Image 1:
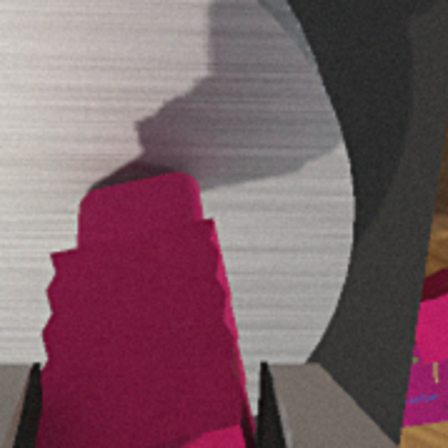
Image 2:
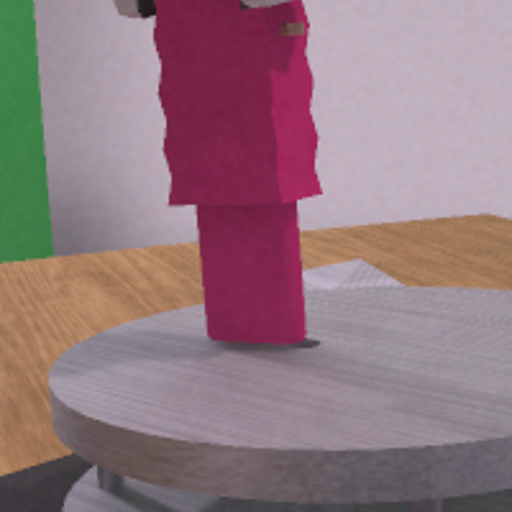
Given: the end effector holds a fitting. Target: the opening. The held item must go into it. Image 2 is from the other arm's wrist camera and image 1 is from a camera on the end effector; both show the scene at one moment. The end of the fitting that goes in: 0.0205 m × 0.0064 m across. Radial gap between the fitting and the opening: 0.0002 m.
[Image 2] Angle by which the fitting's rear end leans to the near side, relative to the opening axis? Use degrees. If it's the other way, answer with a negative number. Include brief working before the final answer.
If it were straight, the fitting would be seen about 77° from end-on
It's seen about 78° from end-on
Its rear end leans 78 - 77 = 1° to the far side, so its tip points to the near side
Answer: -1
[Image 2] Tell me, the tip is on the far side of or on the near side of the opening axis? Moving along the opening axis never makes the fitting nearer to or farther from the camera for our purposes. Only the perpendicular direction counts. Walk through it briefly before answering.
Image 2: tip at [256, 338], opening at [275, 338]
Image 1: tip at [139, 196], opening at [140, 220]
Let g be the gap along the axis, d the offset away from image 2's camera, and s the offset to the right in image 2
s ≈ -3.5 mm
In image 2 it looks 0.2 mm out along the axis: 0.97 g + 0.23 d = 0.2
In image 1 it looks -0.3 mm across the axis (right is positive): 0.74 d - 0.67 s = -0.3
Solving: g = 1.1 mm, d = -3.6 mm
Answer: Near side
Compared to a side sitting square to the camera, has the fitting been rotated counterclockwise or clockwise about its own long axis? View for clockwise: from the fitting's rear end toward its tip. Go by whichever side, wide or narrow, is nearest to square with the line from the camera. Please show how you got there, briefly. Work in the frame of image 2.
Across its tip, its midline runs from [213, 336] to [301, 341]
Square to the camera, that would run from [204, 342] to [308, 334]
So it's rolled about 33° clockwise
Answer: Clockwise
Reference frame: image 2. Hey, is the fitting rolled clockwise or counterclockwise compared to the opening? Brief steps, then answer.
Across its tip, its midline runs from [213, 336] to [301, 341]
Matched to the opening, that would run from [221, 333] to [294, 343]
So it's rolled about 13° counterclockwise
Answer: Counterclockwise
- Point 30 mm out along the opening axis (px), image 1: [136, 317]
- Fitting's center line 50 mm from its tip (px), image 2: [233, 64]
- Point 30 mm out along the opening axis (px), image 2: [266, 178]
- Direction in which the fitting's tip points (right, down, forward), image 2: [0.08, 0.97, 0.22]
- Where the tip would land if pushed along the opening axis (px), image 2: [256, 344]
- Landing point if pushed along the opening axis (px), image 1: [139, 193]
